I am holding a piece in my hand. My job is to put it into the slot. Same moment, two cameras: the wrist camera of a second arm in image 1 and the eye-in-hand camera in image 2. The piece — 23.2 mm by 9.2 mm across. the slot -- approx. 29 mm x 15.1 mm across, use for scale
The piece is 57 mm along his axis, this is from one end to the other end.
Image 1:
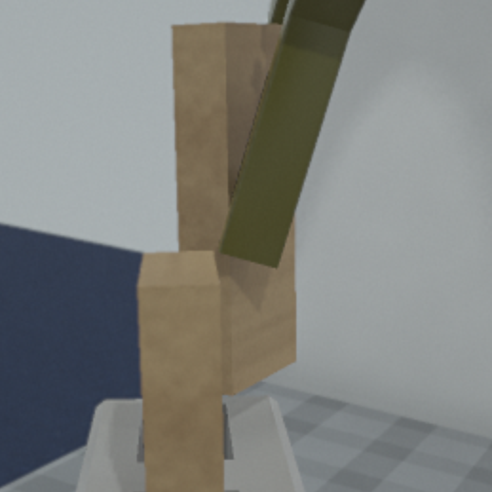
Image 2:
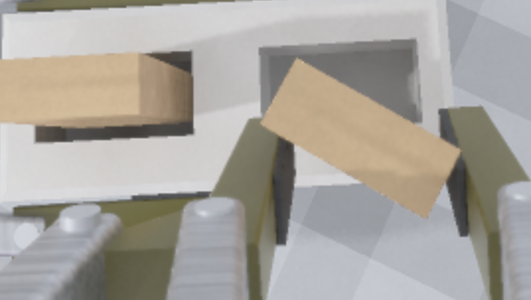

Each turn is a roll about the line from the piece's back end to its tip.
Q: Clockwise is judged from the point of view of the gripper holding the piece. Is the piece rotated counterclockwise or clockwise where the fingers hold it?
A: clockwise
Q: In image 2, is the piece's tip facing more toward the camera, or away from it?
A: away
